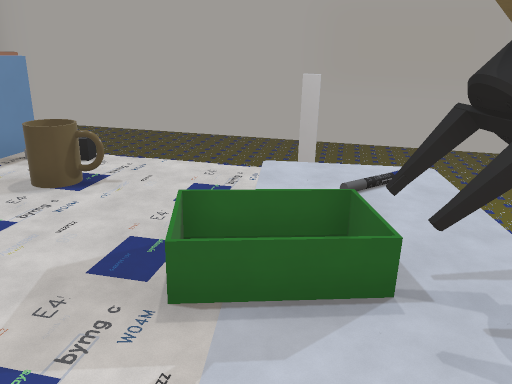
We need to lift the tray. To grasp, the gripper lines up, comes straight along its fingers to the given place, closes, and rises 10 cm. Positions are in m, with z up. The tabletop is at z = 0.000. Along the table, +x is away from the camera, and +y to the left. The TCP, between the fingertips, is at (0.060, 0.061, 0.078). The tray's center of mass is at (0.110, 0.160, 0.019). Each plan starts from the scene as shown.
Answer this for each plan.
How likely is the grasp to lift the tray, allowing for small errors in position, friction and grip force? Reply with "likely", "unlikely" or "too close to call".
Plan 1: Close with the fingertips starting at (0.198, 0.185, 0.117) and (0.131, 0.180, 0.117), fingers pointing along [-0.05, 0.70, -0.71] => unlikely
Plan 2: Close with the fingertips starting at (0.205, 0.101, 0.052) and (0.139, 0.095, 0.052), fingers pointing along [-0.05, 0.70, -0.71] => too close to call
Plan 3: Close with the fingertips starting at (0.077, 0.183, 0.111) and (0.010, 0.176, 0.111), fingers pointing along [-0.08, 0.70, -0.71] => unlikely
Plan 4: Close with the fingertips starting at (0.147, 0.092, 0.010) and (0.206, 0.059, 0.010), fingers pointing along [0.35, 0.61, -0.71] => unlikely
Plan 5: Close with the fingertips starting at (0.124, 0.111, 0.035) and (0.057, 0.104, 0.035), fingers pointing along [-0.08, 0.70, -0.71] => unlikely
